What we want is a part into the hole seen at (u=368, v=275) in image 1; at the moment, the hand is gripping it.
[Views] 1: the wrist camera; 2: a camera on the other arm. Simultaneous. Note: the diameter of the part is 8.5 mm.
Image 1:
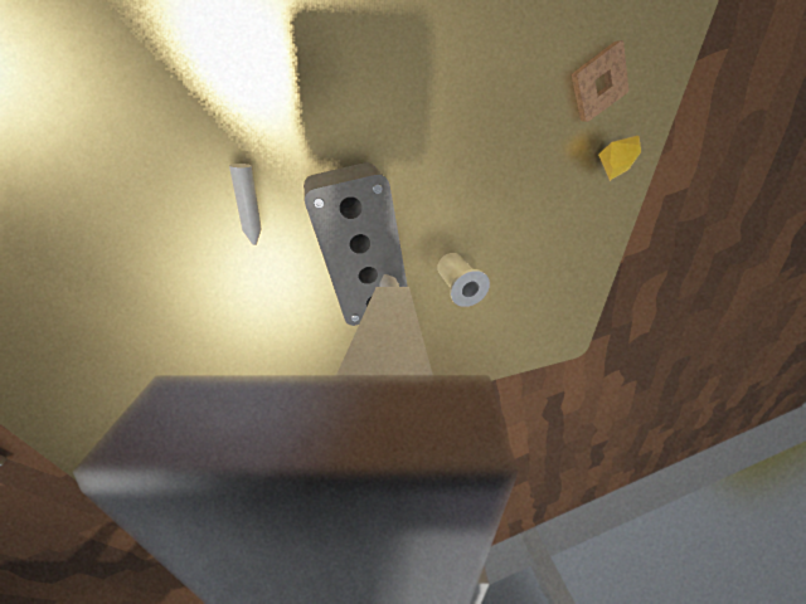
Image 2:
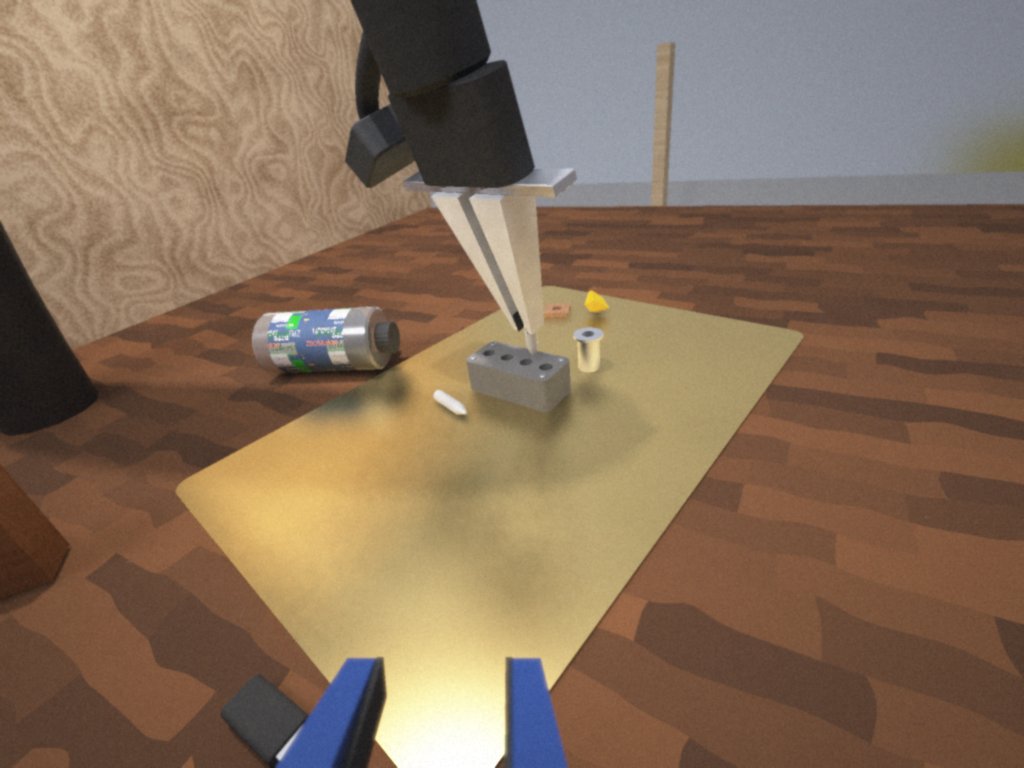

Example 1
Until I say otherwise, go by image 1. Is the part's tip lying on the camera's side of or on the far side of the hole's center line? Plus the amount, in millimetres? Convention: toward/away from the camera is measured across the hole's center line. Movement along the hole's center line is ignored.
far side, 2.5 mm
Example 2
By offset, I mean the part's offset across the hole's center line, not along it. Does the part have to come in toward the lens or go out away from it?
in
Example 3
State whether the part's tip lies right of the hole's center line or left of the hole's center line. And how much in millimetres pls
right, 7.7 mm
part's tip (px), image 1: [385, 276]
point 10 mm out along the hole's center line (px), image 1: [371, 285]
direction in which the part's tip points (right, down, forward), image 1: [-0.23, -0.56, 0.79]
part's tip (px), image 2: [533, 354]
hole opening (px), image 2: [525, 362]
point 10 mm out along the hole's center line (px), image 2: [524, 349]
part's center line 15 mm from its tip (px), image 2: [531, 336]
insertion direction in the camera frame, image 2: [0.11, 0.85, 0.52]
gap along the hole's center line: 2.3 mm
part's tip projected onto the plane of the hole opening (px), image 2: [533, 357]
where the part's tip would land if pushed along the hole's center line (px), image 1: [384, 273]
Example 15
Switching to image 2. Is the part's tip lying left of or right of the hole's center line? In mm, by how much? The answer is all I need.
right, 5.9 mm
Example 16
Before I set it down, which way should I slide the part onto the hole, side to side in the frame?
Left
